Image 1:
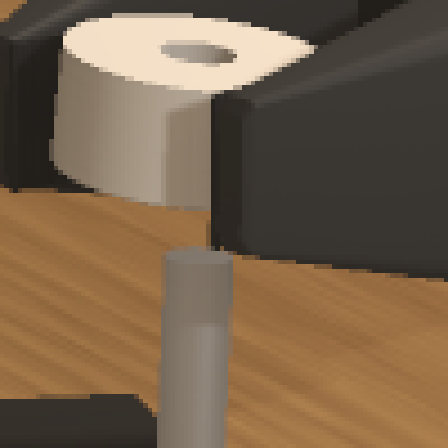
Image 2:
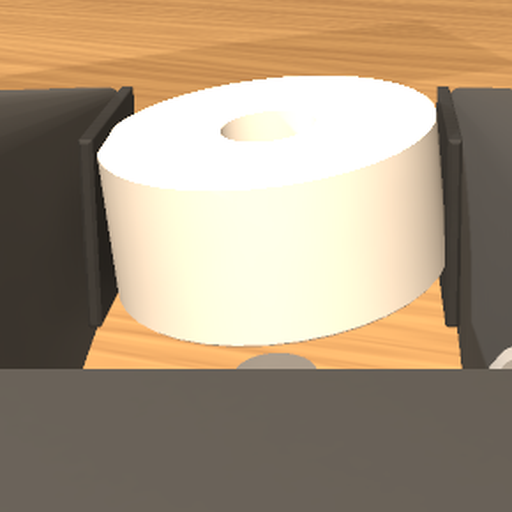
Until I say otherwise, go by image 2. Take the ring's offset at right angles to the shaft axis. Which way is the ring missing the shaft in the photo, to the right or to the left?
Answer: It's missing it to the right.
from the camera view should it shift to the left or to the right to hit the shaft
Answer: to the left
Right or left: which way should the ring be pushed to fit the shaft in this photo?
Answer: It should be pushed to the left.
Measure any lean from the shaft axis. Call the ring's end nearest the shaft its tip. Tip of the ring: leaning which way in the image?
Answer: Right
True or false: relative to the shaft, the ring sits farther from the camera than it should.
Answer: True
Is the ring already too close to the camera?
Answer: No
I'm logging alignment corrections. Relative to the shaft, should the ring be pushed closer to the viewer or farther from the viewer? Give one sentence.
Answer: It should be pushed closer to the viewer.
